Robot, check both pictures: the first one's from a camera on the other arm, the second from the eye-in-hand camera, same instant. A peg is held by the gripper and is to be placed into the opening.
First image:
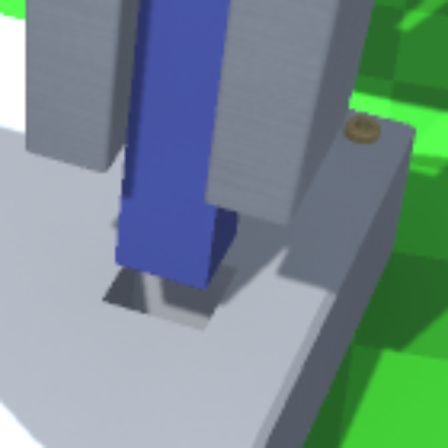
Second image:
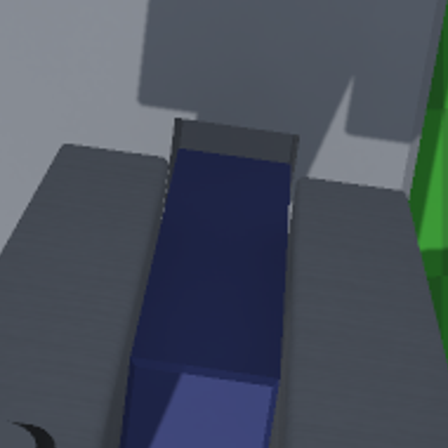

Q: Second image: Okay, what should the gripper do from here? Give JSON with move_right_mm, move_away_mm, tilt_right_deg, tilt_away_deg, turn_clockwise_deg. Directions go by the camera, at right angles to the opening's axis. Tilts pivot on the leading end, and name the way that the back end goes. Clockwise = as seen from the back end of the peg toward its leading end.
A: {"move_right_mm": -0.2, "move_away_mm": -0.2, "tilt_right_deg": 0, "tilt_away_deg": 0, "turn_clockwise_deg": 0}

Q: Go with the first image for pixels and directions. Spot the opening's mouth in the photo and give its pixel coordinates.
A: (170,284)

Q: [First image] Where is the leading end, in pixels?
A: (175,252)

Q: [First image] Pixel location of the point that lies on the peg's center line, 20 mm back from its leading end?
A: (193,97)

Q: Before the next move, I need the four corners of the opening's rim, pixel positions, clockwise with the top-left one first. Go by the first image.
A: (138,239), (238,268), (204,331), (101,300)

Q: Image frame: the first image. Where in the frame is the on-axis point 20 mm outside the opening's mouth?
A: (187,133)

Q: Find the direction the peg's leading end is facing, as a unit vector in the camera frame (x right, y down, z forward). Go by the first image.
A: [-0.07, 0.76, 0.65]

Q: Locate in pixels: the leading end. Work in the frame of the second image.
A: (227,205)

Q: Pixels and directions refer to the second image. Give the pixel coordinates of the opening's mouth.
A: (229,183)

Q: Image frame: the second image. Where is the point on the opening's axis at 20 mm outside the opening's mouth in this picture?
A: (214,278)

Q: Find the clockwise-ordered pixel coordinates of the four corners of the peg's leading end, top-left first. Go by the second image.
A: (183,151), (286,165), (271,258), (171,244)

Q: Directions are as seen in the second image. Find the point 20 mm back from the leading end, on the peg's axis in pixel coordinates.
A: (213,307)

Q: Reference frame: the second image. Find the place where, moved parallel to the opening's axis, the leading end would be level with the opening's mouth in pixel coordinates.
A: (230,185)

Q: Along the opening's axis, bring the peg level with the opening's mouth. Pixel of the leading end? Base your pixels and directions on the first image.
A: (171,285)
